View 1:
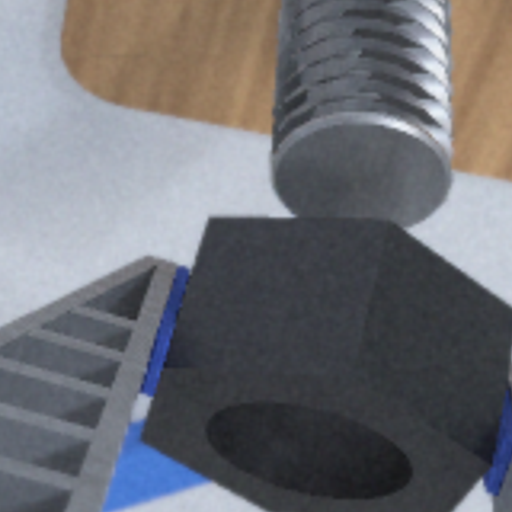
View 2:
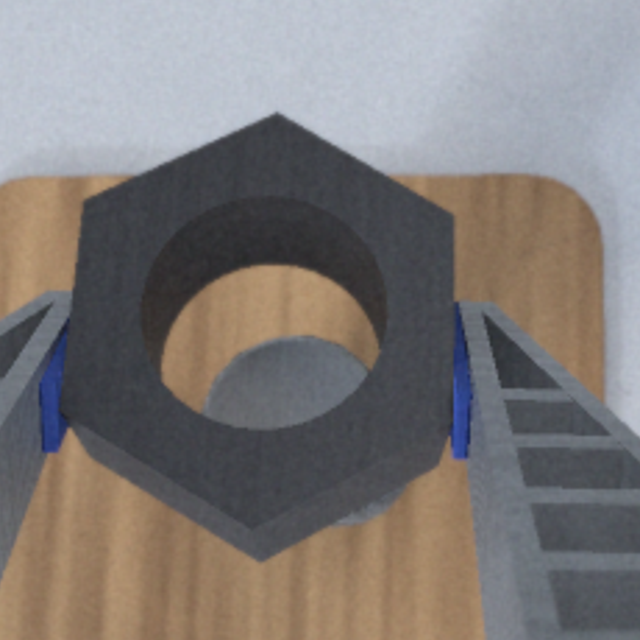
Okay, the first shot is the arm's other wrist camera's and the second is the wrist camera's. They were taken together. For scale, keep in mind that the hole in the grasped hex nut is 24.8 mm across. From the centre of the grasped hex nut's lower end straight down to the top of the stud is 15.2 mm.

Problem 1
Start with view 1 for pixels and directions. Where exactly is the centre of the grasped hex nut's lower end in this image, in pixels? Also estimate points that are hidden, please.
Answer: (344, 304)

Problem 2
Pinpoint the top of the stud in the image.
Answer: (360, 182)

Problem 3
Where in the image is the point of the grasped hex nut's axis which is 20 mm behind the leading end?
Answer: (309, 450)

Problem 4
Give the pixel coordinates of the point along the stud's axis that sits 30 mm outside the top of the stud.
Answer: (355, 378)

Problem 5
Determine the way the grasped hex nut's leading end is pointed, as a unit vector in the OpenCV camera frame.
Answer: [0.21, -0.83, 0.51]

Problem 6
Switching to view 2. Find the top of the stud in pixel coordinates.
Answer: (291, 427)

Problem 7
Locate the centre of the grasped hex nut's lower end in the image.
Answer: (272, 366)

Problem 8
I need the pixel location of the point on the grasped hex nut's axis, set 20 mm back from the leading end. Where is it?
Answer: (265, 310)

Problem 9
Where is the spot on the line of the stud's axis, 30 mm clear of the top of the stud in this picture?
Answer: (240, 406)

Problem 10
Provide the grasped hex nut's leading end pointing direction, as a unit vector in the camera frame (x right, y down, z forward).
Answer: [-0.10, 0.37, 0.92]

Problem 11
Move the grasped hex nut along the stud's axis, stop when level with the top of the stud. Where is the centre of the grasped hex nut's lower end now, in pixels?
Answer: (295, 380)

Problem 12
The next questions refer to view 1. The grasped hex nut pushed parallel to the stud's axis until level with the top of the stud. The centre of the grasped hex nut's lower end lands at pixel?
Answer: (347, 210)

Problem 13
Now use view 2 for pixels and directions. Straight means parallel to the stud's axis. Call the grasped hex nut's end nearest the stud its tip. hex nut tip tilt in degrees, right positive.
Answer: -8

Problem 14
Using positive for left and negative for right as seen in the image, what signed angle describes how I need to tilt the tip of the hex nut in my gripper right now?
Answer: -8°

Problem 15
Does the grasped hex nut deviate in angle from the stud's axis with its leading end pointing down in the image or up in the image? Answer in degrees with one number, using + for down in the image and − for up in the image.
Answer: 10

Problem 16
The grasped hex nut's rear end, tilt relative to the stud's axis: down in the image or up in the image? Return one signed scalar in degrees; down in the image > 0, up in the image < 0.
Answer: -10

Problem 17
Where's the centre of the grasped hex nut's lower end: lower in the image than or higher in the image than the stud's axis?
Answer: Higher

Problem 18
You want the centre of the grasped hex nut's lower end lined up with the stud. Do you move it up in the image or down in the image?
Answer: Down

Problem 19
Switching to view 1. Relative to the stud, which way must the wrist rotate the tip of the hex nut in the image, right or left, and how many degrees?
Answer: Left, 10 degrees

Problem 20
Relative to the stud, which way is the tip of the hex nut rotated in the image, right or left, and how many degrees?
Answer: Right, 10 degrees

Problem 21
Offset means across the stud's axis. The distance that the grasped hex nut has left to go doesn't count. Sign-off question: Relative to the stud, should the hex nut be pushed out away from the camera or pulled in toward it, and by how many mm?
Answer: In toward the camera, 5.6 mm

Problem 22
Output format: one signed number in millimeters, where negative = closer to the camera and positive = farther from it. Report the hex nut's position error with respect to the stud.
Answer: 5.6
